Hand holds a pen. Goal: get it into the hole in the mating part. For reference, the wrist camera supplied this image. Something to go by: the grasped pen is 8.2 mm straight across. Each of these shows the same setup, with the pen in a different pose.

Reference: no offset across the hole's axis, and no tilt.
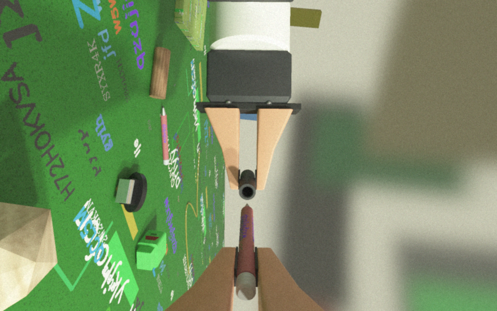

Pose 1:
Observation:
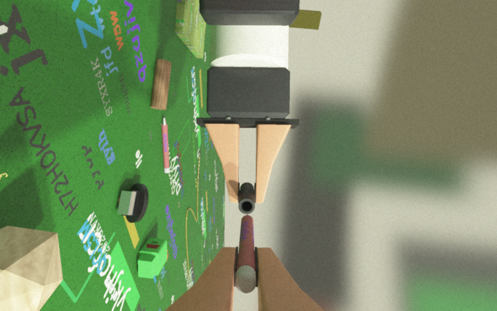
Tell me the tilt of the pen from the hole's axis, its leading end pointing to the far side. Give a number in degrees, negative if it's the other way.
7.8
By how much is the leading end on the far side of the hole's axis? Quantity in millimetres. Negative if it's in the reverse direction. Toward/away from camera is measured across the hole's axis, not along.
-5.2
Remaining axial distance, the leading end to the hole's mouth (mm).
26.4 mm
